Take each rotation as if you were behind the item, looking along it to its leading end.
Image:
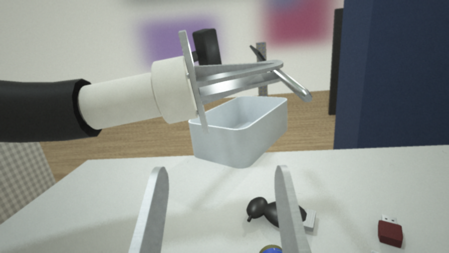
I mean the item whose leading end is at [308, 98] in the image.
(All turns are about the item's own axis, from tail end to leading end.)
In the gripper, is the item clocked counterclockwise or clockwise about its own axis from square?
Clockwise

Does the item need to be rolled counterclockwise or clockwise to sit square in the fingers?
Counterclockwise
